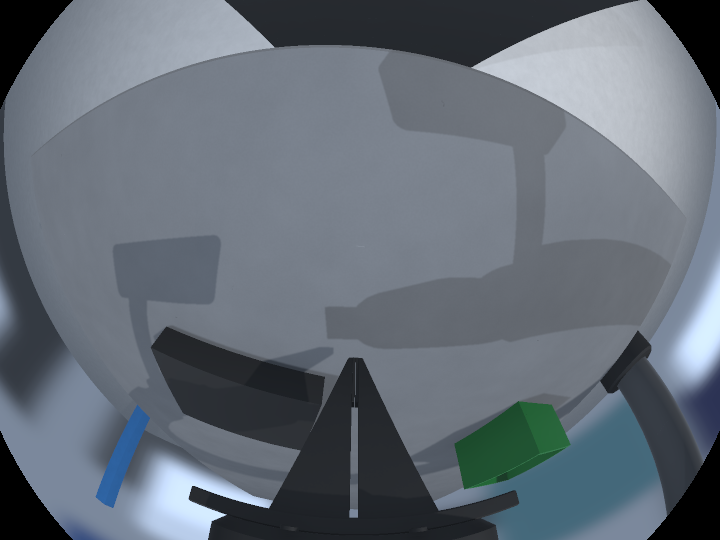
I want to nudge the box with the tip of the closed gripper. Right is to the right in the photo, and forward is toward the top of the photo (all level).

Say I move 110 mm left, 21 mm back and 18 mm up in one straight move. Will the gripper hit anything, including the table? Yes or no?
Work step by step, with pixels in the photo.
Path of the gripper's tip: (355, 360) to (172, 388)
Height above the table: 15 mm to 33 mm
Nothing is in the way.
Answer: No

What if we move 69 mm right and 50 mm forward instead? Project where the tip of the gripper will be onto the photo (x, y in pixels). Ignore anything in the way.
(521, 267)

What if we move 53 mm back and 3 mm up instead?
(357, 416)
